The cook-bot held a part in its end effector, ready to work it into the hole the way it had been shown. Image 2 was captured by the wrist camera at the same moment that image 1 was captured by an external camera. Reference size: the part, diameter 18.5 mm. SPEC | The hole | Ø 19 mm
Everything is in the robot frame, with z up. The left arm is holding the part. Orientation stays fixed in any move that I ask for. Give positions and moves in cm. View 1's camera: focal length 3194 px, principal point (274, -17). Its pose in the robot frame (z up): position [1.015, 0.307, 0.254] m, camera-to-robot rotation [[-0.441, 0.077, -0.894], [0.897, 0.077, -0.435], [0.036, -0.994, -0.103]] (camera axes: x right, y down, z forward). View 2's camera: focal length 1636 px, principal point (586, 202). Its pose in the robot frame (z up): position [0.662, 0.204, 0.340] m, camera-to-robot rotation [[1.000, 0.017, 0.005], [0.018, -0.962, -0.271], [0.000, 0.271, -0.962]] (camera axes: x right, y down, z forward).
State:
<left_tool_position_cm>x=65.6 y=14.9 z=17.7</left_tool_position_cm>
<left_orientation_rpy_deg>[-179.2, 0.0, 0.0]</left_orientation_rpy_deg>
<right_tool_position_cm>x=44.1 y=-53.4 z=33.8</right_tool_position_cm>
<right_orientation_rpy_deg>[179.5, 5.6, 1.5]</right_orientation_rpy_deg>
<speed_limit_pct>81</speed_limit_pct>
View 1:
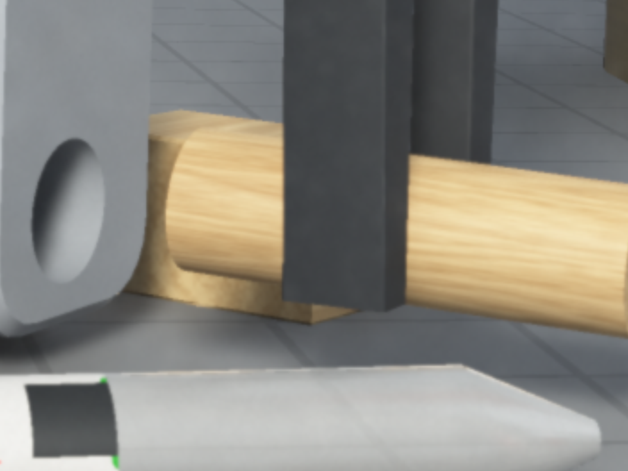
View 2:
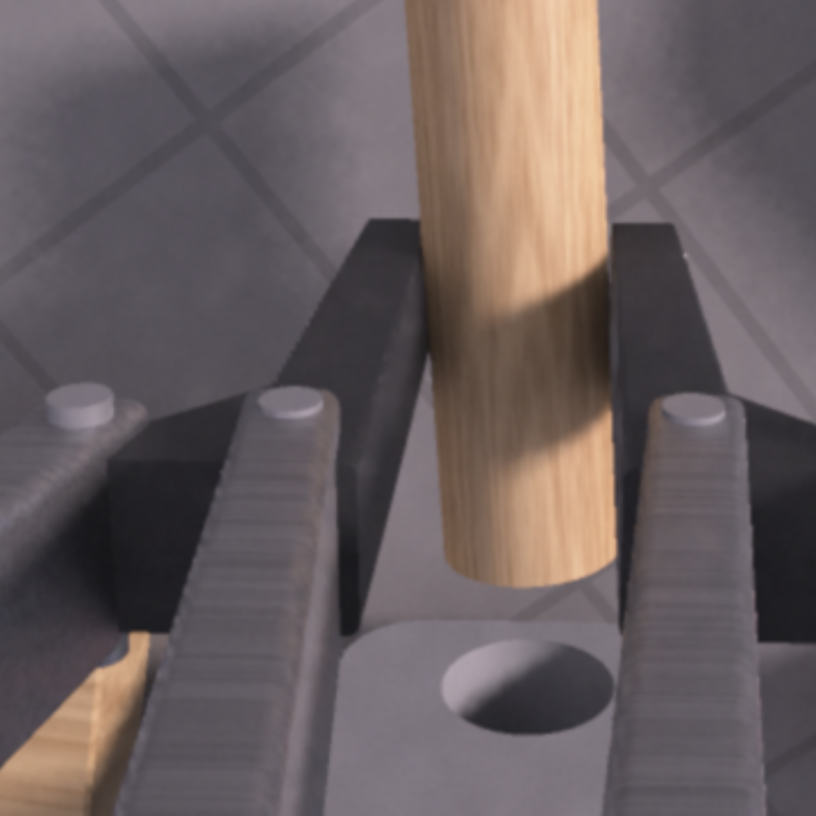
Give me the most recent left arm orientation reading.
[-179.2, 0.0, 0.0]
